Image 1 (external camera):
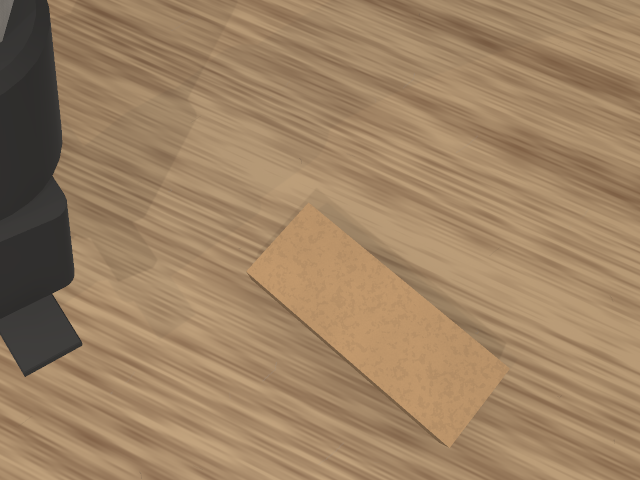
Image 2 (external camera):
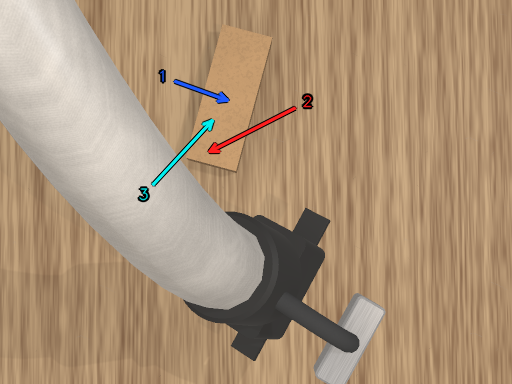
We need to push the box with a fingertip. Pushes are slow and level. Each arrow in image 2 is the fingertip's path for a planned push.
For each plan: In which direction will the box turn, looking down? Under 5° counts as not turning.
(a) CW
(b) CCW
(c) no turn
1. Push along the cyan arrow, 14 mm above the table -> b
